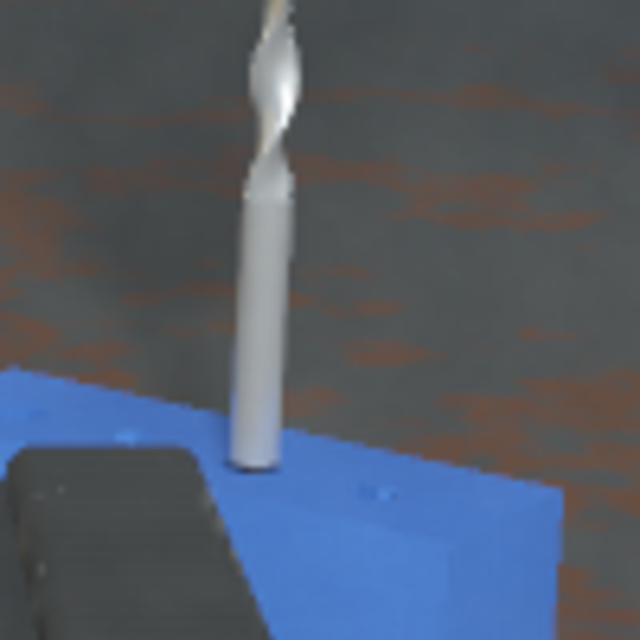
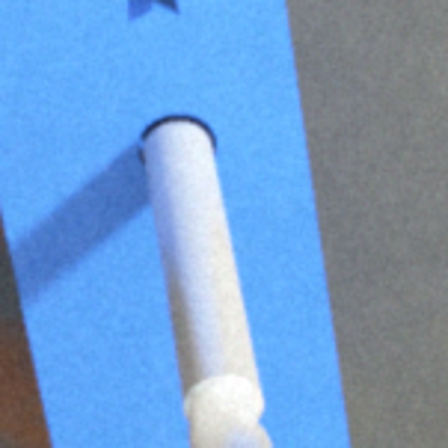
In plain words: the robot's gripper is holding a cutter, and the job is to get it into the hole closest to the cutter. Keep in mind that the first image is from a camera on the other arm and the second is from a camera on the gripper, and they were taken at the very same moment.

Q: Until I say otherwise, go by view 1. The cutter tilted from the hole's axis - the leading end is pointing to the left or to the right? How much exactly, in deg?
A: 0.0°
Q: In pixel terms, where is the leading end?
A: [253, 463]
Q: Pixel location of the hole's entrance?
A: [251, 465]
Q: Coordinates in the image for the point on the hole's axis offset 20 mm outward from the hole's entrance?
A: [263, 249]
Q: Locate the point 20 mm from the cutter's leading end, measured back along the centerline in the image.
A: [264, 248]
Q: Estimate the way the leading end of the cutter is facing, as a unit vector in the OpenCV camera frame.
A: [-0.02, 0.97, 0.23]
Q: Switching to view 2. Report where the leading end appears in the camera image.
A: [176, 146]
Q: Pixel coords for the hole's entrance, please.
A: [177, 146]
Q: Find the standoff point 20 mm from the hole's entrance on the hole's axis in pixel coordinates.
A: [213, 350]
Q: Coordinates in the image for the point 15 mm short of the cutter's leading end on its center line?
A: [203, 294]
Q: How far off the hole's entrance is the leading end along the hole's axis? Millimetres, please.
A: 0 mm
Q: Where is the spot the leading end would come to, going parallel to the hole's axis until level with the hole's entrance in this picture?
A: [176, 144]
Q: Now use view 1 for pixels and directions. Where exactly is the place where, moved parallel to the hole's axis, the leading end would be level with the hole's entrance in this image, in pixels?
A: [253, 465]
